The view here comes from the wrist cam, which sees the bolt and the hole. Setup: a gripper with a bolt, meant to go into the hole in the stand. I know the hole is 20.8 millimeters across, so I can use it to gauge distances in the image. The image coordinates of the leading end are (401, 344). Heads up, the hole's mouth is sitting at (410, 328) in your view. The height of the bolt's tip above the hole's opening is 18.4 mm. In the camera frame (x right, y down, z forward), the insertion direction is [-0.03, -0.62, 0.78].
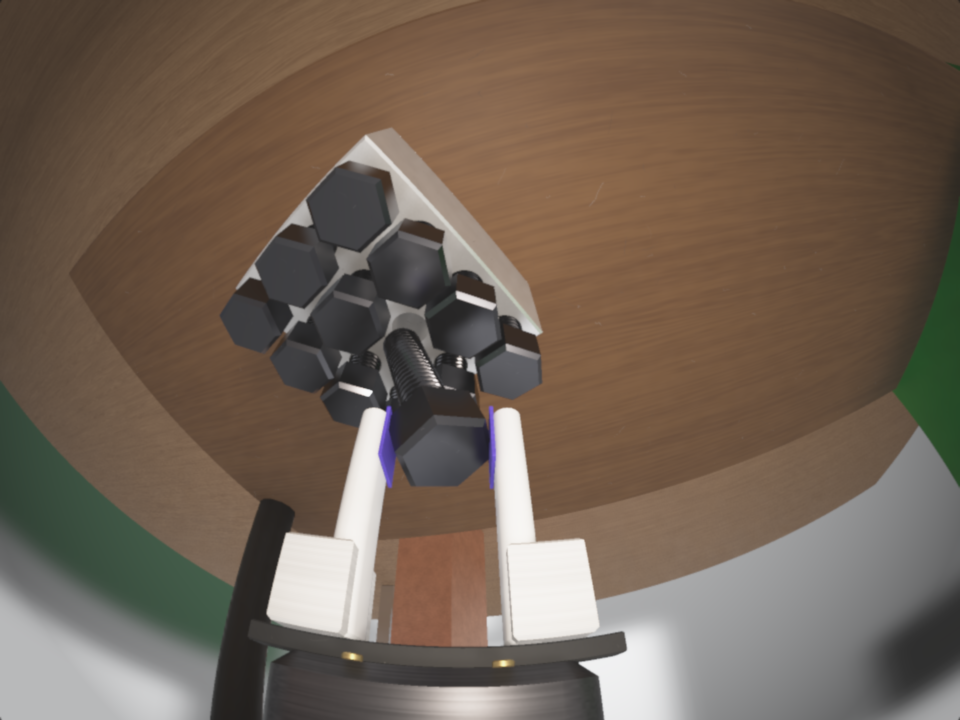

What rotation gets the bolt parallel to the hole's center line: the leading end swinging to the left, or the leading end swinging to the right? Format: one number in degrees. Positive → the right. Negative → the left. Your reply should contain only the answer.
16
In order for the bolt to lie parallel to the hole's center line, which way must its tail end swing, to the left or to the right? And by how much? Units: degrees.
Left, 16°
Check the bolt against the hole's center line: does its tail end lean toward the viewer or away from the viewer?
Toward
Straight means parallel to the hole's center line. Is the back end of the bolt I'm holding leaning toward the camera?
Yes.
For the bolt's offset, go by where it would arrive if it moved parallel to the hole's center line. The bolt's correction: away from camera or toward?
Away from the camera.
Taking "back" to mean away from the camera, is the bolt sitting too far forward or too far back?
too far forward
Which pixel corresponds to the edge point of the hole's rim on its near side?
(413, 313)
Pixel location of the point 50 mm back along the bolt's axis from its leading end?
(423, 398)
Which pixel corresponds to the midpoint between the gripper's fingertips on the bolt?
(441, 425)
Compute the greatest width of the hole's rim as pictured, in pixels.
37 px
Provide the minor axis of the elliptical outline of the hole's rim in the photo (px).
31 px
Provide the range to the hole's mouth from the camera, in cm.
20.9 cm
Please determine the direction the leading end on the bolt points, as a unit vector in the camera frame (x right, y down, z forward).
[-0.35, -0.47, 0.81]
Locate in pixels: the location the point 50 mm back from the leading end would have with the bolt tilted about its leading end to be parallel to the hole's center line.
(385, 415)
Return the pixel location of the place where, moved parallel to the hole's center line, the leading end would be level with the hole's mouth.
(406, 324)
